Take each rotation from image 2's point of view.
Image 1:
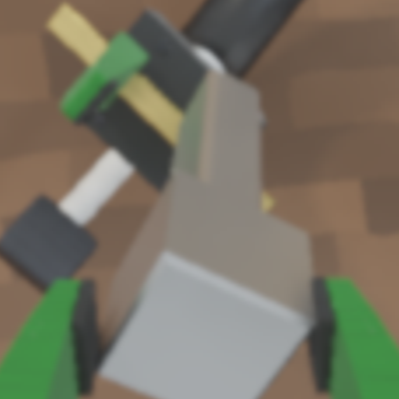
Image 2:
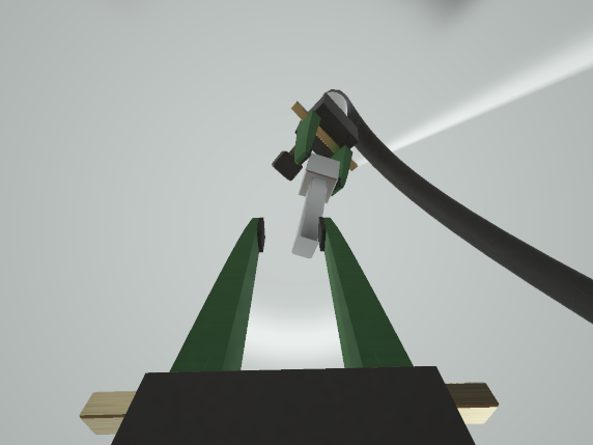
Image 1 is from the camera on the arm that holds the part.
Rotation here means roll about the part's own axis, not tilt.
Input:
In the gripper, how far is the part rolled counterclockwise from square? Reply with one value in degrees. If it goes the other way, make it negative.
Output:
28

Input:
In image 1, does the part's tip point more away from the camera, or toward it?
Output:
away
